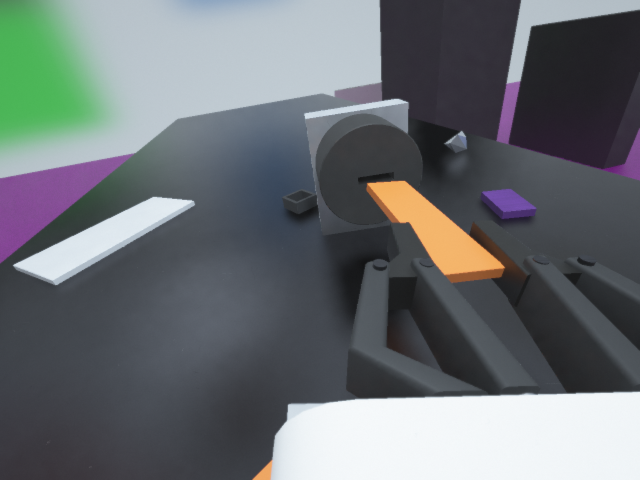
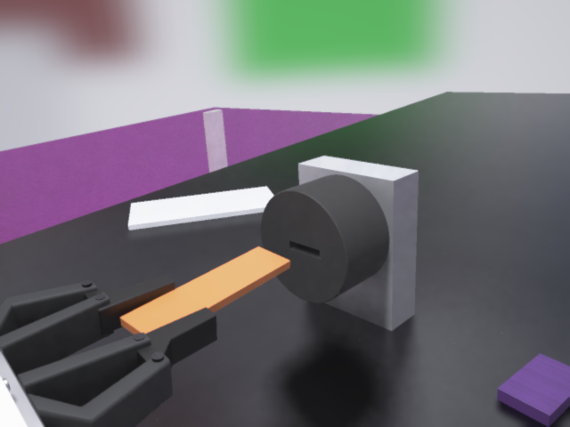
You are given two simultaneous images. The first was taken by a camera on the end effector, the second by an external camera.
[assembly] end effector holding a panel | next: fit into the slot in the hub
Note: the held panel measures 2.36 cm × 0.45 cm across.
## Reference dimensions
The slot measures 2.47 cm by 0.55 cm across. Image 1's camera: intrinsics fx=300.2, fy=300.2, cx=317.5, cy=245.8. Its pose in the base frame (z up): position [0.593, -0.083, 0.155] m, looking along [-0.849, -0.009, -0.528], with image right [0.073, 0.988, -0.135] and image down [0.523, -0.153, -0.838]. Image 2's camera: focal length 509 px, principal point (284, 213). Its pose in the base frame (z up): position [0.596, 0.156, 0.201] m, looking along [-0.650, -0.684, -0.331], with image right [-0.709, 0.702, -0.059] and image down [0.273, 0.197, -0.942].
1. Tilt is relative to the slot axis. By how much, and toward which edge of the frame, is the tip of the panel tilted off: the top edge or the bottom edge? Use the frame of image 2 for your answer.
3° toward the top edge
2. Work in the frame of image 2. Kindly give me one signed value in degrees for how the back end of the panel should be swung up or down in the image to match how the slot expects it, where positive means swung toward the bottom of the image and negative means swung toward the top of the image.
-3°
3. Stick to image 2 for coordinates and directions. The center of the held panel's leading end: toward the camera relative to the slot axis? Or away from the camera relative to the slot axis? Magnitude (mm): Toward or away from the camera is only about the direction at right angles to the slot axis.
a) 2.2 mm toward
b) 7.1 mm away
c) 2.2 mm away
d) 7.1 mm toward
a
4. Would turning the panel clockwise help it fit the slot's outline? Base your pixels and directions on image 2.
No.
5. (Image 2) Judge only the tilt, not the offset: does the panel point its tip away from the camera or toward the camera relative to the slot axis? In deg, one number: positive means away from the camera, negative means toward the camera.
4
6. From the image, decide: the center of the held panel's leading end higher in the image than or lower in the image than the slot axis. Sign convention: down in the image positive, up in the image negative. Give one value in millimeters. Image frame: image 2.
-3.4
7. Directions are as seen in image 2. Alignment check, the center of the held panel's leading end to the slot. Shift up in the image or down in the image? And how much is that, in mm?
3.4 mm down
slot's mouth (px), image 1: (376, 178)
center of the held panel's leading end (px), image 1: (385, 185)
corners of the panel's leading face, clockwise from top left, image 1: (366, 183), (404, 180), (403, 187), (366, 190)
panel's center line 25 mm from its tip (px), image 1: (401, 201)
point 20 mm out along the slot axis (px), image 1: (383, 189)
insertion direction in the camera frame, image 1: [-0.07, -0.52, 0.85]
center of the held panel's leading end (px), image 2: (274, 256)
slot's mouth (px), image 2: (304, 249)
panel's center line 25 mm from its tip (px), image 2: (242, 274)
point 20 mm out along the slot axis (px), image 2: (280, 260)
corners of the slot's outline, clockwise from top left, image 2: (289, 240), (319, 250), (319, 259), (289, 248)
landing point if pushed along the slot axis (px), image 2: (304, 243)
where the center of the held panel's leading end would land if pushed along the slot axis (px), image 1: (375, 172)
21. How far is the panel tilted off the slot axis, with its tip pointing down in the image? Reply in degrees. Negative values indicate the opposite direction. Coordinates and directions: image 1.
0
